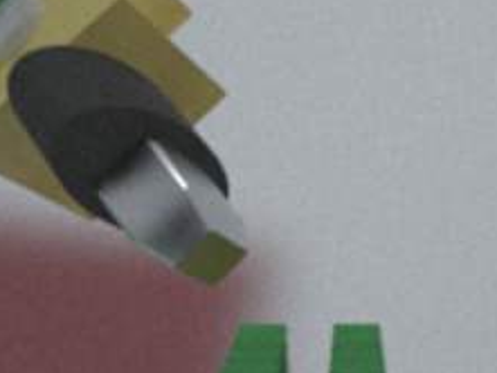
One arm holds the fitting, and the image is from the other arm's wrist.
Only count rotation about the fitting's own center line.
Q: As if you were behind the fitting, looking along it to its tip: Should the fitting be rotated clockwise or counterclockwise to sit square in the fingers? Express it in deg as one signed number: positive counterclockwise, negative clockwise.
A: -5.5
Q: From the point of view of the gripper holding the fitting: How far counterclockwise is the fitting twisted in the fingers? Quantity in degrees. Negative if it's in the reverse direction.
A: 5.5
